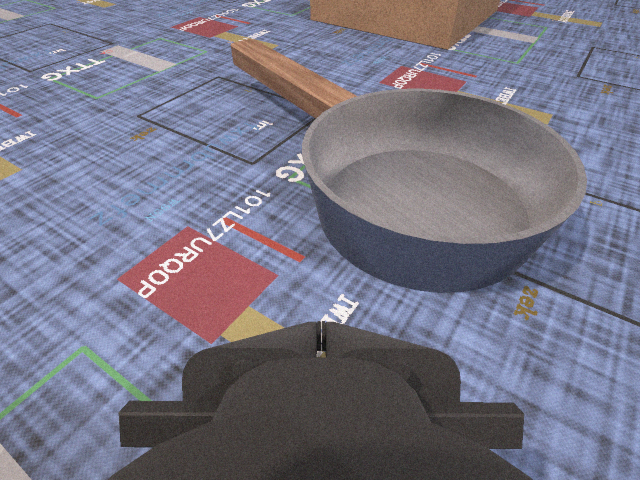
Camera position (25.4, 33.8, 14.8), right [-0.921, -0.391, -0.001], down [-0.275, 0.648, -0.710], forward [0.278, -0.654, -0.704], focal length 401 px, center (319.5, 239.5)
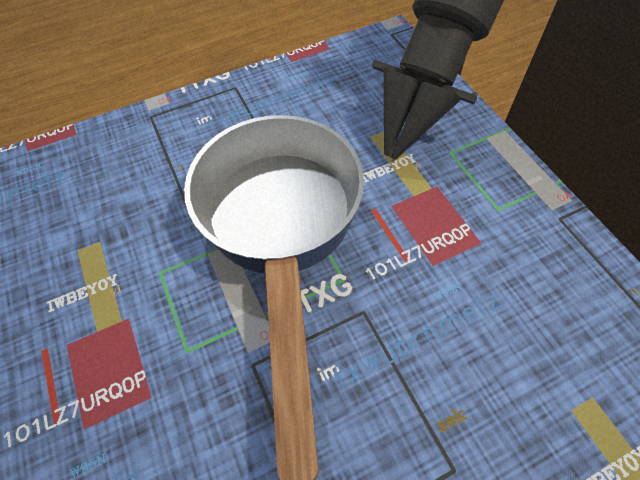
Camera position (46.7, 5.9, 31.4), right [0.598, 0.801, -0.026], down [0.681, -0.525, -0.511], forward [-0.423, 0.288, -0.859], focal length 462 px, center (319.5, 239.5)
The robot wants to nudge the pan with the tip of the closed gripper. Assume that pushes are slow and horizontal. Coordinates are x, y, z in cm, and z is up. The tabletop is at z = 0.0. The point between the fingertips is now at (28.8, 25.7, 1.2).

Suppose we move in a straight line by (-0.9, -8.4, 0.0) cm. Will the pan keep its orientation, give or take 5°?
Yes

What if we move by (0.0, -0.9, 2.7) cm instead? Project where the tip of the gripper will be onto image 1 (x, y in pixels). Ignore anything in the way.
(331, 266)

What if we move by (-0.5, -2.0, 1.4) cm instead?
(353, 273)

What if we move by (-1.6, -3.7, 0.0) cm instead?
(386, 275)
